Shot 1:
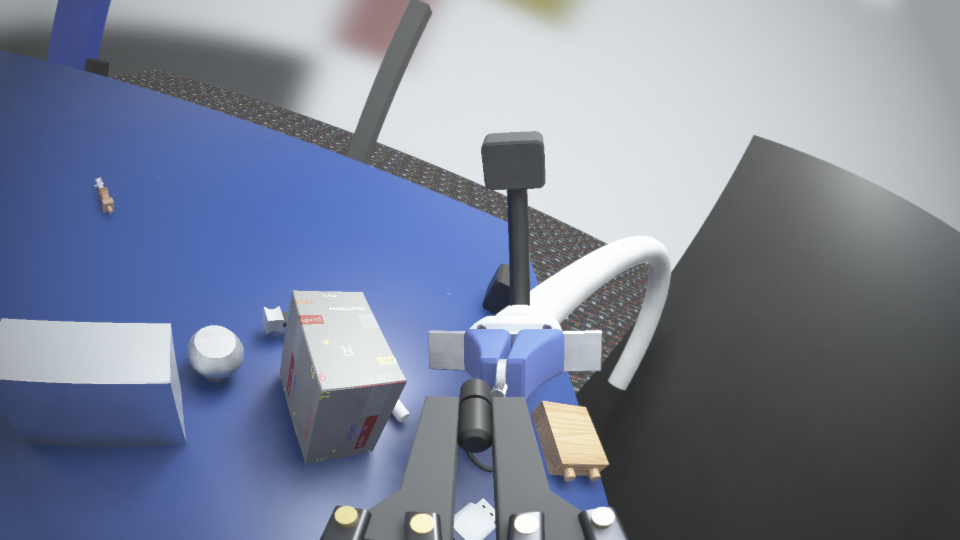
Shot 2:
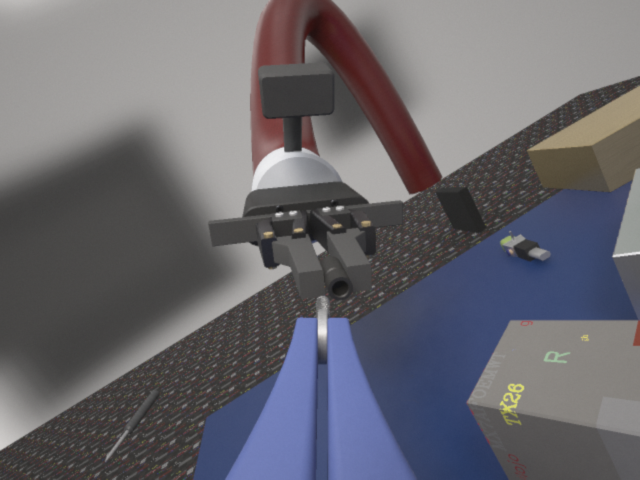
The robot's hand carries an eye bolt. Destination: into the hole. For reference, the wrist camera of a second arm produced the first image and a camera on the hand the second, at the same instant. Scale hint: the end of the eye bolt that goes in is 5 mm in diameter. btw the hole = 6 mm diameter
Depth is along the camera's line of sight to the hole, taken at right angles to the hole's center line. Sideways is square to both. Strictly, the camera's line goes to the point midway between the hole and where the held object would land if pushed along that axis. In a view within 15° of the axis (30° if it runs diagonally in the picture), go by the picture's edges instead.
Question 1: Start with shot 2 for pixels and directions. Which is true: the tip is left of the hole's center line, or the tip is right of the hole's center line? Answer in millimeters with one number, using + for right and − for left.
-7.6
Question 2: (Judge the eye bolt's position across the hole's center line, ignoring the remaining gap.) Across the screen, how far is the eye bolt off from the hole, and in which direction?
7.6 mm to the left
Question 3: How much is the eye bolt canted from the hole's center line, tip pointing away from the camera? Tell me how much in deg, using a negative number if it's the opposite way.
-17
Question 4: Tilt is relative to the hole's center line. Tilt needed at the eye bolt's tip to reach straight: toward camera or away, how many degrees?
Away, 17°
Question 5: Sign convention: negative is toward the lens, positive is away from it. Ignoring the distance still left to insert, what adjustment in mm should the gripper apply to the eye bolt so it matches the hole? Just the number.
-1.2
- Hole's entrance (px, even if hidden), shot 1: [475, 390]
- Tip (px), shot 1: [497, 396]
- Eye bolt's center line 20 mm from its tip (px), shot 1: [503, 380]
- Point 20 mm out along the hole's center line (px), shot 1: [475, 357]
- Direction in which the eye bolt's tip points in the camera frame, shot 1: [-0.17, -0.04, -0.98]
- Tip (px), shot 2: [322, 300]
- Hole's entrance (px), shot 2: [340, 288]
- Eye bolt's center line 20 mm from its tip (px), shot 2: [322, 346]
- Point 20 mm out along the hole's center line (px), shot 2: [353, 315]
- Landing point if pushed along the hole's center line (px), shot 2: [322, 299]
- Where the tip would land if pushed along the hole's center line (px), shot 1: [497, 398]
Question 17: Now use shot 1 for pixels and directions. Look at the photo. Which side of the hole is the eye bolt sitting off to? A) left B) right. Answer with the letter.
B
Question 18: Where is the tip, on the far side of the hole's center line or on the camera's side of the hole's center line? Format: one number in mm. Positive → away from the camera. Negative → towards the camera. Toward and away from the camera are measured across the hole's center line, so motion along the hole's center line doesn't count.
+3.5
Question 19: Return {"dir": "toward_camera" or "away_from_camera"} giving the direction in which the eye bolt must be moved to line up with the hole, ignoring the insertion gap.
{"dir": "toward_camera"}
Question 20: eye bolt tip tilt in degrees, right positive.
-9
